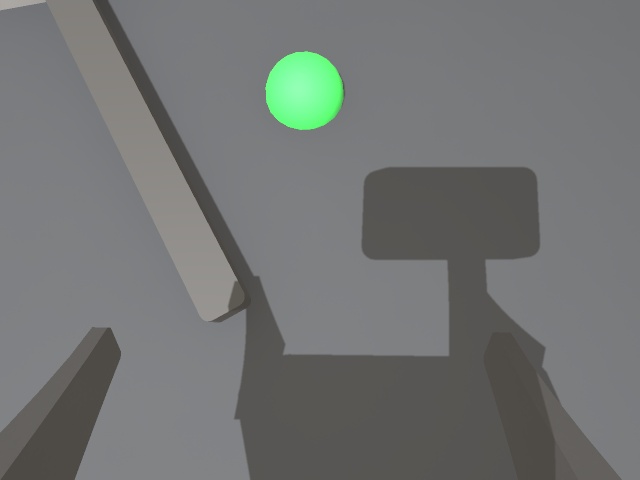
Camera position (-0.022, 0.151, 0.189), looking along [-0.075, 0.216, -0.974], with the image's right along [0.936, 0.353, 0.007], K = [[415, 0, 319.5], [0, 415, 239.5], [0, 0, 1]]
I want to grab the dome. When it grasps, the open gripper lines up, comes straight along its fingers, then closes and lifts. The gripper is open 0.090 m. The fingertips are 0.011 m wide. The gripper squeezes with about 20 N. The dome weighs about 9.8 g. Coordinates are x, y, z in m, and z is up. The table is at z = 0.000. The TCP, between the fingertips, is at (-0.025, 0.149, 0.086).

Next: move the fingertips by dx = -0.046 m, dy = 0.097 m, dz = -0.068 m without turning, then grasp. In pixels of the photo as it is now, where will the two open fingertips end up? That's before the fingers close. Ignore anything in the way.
(192, 99) and (388, 101)

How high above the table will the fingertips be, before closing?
0.018 m

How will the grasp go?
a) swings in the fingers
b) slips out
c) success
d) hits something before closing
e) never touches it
e

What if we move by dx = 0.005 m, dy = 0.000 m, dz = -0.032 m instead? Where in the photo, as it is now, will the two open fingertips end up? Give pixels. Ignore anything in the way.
(177, 344) and (462, 348)
